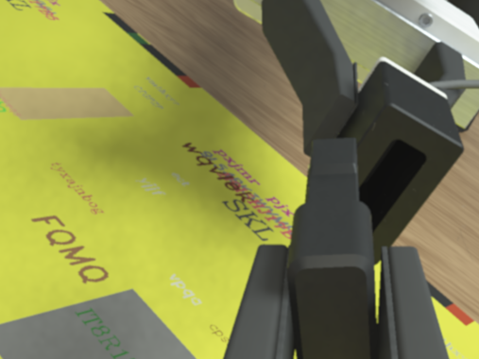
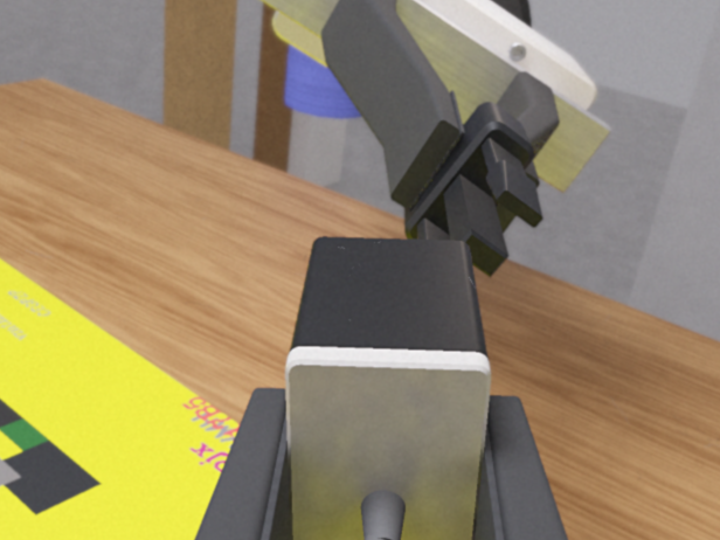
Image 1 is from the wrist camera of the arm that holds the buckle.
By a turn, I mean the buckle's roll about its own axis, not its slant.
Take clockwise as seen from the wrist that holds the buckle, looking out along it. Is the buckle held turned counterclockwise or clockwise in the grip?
counterclockwise
